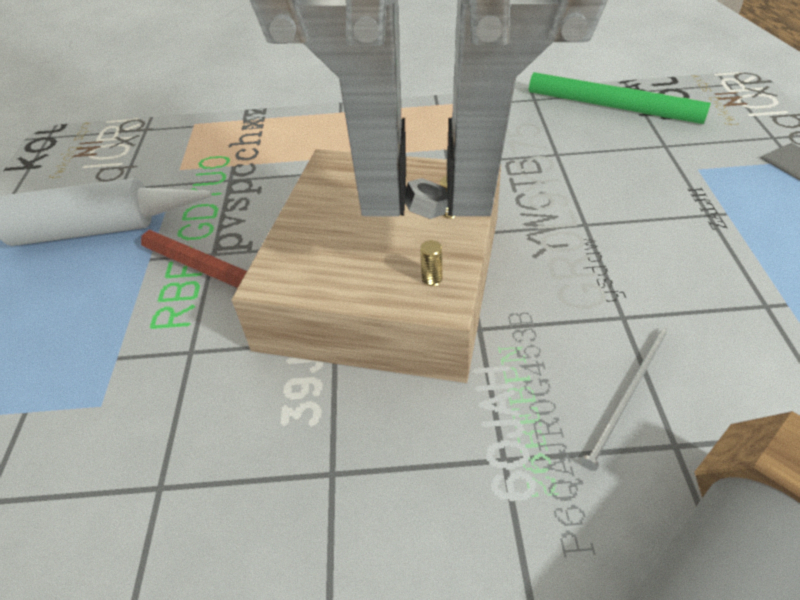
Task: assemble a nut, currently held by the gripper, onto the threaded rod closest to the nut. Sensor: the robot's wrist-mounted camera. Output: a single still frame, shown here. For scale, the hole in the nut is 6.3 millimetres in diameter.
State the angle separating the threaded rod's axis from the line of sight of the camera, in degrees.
48
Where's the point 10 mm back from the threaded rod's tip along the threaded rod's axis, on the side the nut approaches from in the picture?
(430, 217)
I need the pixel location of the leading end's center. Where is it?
(422, 207)
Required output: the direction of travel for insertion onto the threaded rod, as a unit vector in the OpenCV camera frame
[0.05, 0.68, 0.73]
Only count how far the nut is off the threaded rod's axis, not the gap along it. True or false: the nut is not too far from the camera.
True
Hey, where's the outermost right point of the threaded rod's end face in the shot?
(442, 246)
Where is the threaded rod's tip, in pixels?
(431, 246)
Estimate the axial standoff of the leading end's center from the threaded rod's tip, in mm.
15
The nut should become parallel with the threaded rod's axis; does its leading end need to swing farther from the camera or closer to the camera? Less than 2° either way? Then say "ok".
farther
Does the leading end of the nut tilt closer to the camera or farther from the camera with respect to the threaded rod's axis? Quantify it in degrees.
10° closer
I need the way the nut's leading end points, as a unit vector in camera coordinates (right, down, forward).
[-0.30, 0.76, 0.57]
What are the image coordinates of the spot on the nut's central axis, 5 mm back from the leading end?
(429, 190)
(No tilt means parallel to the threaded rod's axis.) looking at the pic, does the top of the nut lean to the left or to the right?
right
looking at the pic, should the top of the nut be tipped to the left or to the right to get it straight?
left
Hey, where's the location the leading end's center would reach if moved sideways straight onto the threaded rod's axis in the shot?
(429, 202)
